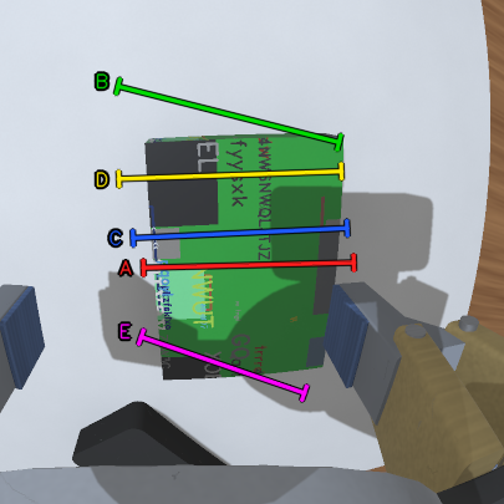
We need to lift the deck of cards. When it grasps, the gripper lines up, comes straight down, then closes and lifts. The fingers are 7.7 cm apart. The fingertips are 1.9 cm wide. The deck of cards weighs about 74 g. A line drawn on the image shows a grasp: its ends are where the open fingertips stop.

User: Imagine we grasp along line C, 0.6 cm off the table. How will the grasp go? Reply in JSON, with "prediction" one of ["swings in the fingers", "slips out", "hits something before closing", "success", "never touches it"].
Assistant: {"prediction": "success"}
